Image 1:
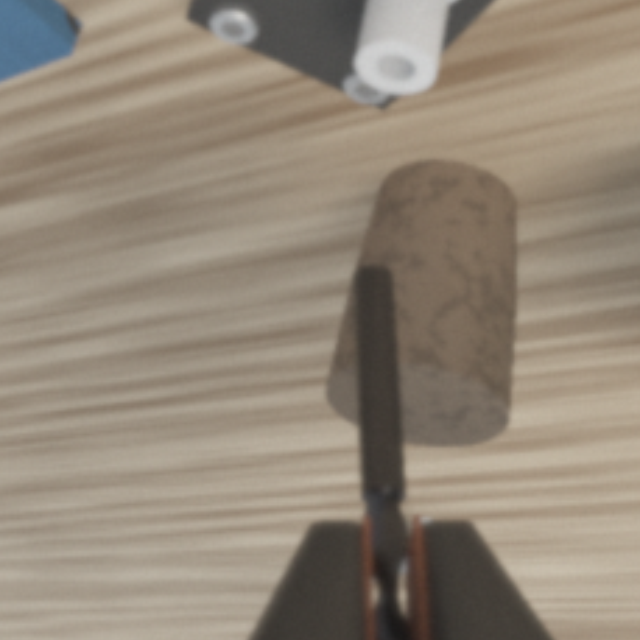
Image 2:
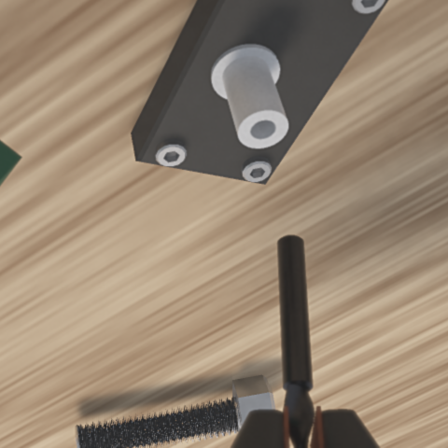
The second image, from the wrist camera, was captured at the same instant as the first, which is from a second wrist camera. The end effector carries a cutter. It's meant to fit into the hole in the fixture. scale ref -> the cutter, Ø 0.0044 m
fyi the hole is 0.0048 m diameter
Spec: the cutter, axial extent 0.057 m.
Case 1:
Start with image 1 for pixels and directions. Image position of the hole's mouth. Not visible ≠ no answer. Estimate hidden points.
[395, 67]

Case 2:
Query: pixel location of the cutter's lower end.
[372, 272]

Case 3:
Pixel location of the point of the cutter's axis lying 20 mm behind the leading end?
[381, 445]

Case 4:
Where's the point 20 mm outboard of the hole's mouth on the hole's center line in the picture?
[368, 211]

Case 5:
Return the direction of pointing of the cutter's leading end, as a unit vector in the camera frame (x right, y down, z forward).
[0.00, -0.79, 0.61]

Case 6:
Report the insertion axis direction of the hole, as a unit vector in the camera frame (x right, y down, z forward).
[0.19, -0.82, 0.55]

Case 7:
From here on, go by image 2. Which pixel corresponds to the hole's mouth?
[263, 129]

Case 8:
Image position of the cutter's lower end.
[290, 240]

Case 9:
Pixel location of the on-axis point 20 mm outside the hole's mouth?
[289, 212]

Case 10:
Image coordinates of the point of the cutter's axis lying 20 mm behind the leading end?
[296, 353]

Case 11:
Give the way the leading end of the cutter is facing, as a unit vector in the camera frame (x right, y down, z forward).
[0.00, -0.79, 0.61]

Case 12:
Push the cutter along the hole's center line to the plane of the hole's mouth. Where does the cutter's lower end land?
[255, 126]

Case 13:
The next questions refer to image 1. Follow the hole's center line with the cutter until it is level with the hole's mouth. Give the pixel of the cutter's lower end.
[408, 76]

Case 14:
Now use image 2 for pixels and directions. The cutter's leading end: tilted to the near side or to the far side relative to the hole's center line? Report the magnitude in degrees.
1° to the near side

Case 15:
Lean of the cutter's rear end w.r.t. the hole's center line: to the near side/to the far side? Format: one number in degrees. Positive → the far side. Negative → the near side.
1

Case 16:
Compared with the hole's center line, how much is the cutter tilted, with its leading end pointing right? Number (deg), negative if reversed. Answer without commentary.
12

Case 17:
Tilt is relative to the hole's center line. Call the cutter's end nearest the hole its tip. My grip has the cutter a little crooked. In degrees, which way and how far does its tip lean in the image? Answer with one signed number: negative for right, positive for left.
-12°

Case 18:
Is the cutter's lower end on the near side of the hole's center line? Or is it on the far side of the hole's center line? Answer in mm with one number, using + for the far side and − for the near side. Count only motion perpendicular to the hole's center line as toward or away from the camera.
-1.5

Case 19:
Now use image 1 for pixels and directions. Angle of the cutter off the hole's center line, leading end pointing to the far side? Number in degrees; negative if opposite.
4

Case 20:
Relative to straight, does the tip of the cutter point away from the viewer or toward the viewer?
away

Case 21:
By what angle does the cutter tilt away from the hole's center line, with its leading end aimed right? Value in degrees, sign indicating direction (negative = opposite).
-11
